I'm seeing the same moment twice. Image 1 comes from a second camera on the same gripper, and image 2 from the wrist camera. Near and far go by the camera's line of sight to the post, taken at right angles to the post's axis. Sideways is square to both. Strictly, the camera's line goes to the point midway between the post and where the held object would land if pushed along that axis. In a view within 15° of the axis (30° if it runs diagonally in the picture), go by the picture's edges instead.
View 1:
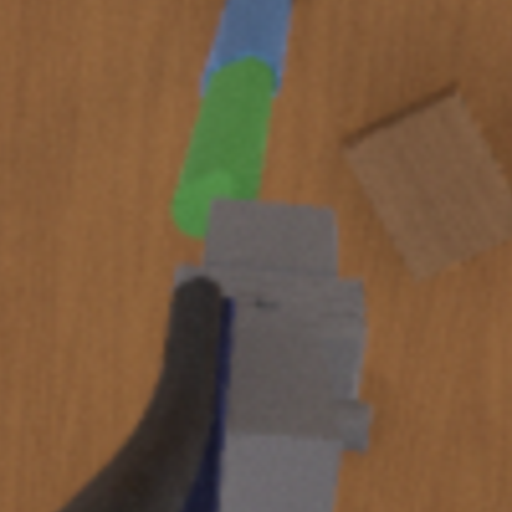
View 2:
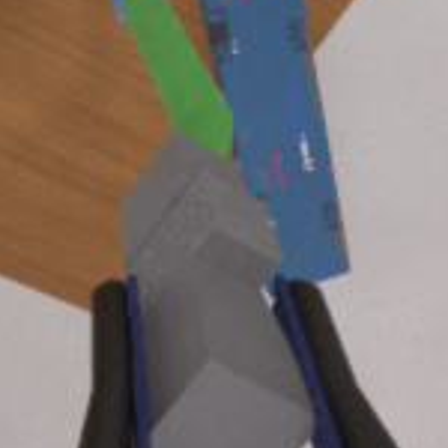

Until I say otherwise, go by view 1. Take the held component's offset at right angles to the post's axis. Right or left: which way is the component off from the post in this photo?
It's off to the right.
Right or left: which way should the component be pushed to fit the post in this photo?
It should be pushed to the left.
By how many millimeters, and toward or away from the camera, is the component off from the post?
1.9 mm away from the camera.
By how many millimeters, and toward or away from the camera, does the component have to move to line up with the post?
1.9 mm toward the camera.
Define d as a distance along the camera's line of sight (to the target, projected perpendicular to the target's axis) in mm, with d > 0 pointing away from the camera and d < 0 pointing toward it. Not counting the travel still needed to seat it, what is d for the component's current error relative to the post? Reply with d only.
1.9
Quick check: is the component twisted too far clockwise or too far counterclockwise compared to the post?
clockwise
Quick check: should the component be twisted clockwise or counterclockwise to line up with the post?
counterclockwise
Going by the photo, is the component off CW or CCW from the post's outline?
It's off 32° CW.
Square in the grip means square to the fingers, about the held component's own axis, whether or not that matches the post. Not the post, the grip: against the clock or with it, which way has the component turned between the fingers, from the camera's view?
with
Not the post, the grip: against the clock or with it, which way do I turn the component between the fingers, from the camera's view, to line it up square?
against
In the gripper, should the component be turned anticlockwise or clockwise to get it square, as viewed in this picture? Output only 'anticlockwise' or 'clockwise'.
anticlockwise
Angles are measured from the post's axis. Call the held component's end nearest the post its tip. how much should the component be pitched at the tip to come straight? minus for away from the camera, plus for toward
-8°
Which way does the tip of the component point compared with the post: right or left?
Left
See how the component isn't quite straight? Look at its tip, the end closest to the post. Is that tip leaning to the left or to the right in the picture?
Left
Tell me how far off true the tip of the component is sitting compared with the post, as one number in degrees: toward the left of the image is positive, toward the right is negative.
3°
